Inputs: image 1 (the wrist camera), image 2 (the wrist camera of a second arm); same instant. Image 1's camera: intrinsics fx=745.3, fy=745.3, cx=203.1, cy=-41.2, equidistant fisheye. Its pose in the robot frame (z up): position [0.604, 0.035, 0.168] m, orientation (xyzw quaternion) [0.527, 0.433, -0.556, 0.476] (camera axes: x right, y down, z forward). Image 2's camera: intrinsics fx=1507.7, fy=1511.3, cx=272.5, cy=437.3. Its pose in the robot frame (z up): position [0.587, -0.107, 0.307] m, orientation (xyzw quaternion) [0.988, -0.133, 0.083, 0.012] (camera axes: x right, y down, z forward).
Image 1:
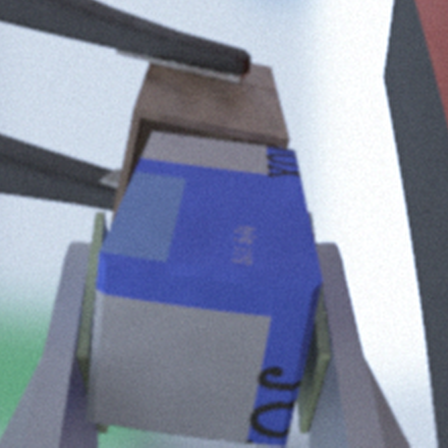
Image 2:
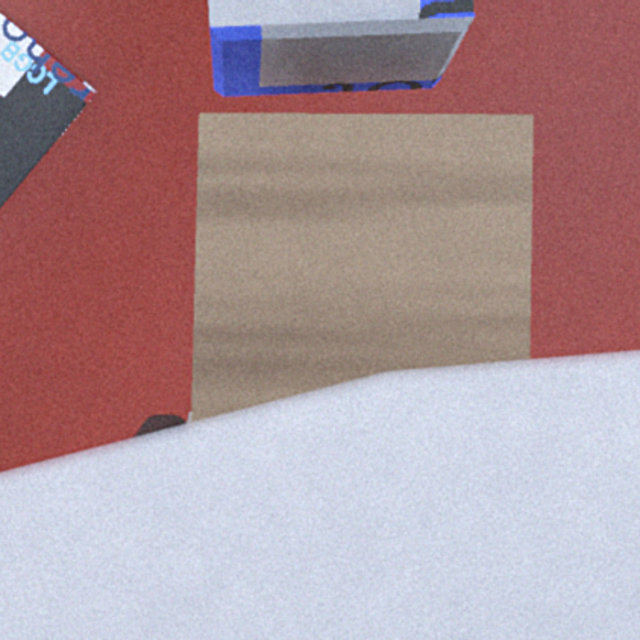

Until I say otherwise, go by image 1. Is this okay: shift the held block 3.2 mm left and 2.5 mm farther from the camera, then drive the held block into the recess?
No. Swing the held block's tail end 2° right and 4° farther from the camera, pivoting on its tip. Twist it 5° clockwise, as seen from its tail end. Then make that move, and slide it straight in.
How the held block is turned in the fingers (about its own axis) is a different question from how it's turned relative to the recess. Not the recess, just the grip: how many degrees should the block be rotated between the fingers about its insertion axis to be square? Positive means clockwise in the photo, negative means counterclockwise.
-7°
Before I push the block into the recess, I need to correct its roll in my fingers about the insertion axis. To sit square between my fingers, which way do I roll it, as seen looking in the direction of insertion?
Counterclockwise
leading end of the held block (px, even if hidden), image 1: x=215, y=204
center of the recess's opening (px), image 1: x=195, y=195
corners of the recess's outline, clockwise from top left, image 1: x=139, y=117, x=280, y=145, x=248, y=265, x=115, y=239
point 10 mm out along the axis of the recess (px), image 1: x=193, y=221
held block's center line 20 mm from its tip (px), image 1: x=209, y=259
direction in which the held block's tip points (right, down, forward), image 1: [0.06, -0.05, 1.00]
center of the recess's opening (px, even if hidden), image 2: x=366, y=153
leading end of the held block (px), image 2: x=334, y=66
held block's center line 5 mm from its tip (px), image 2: x=332, y=10
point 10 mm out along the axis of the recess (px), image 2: x=368, y=41
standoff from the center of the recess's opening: 8.6 mm
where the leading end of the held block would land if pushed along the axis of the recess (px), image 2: x=332, y=161
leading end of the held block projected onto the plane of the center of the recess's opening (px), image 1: x=215, y=182
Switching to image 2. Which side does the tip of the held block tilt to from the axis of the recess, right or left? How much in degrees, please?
4° right
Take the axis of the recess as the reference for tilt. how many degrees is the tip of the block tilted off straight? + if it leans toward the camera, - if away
-3°
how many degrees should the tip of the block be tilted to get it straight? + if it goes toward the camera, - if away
+3°
